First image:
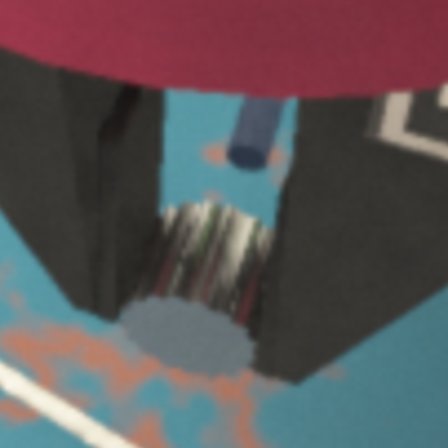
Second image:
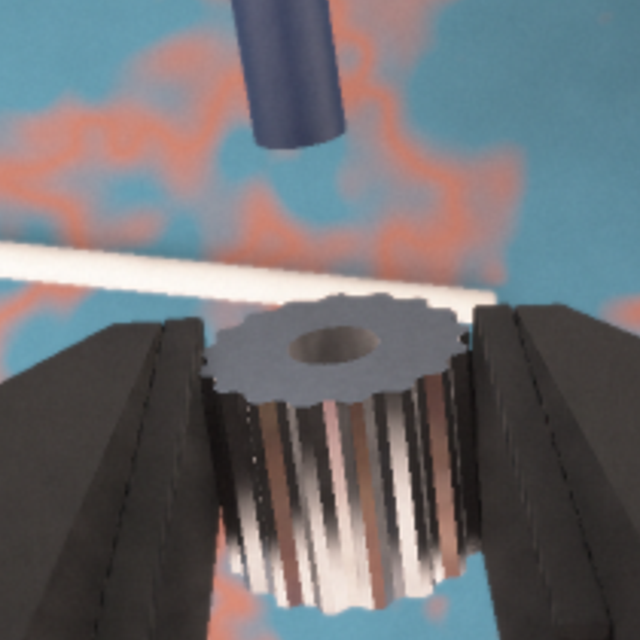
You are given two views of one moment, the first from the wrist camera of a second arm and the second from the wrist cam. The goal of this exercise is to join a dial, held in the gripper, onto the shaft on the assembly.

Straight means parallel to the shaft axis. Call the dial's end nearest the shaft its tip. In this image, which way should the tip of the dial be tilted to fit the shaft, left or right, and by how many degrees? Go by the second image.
Left, 2 degrees
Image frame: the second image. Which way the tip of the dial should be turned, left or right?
It should be turned to the left.
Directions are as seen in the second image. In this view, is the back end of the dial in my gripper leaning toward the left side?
Yes
